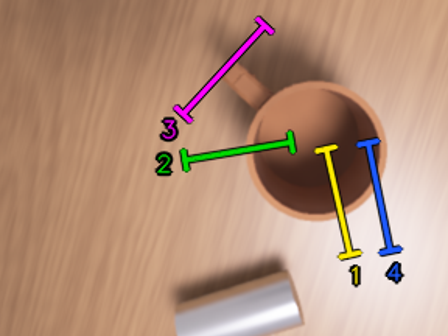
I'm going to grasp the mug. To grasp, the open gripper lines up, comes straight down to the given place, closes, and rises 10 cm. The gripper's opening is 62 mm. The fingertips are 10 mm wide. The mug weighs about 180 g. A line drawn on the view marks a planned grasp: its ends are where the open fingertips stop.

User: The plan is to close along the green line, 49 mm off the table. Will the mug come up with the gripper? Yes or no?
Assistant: Yes
